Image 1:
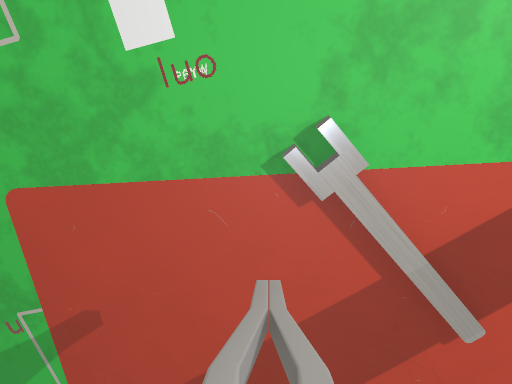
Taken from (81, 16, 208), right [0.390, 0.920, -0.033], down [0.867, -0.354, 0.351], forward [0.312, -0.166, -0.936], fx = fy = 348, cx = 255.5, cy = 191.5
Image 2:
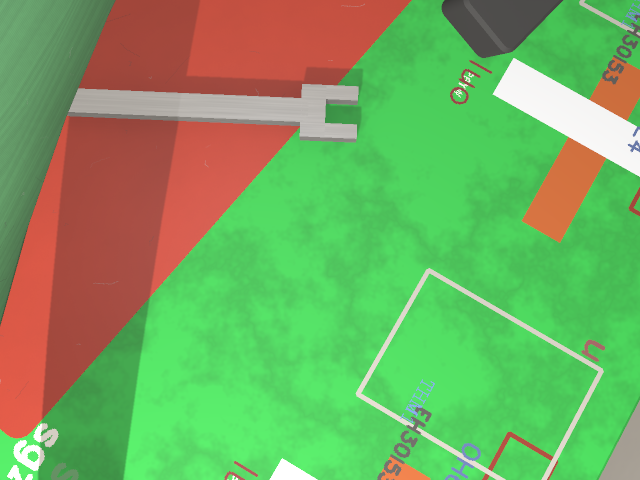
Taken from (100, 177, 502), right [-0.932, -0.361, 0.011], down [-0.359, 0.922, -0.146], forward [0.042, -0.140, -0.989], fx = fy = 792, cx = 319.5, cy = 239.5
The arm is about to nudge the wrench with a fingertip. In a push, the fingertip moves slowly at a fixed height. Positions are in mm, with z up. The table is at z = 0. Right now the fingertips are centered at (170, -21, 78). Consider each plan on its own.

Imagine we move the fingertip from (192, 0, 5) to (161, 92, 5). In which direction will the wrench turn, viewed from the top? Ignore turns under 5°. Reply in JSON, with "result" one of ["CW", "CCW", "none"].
{"result": "CW"}

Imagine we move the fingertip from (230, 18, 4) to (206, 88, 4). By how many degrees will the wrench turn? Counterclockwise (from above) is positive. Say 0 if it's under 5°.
33

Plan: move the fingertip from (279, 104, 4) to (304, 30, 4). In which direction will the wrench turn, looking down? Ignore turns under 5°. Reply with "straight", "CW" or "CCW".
CW

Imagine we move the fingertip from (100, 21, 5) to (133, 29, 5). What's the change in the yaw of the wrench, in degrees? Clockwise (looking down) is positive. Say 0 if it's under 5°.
0
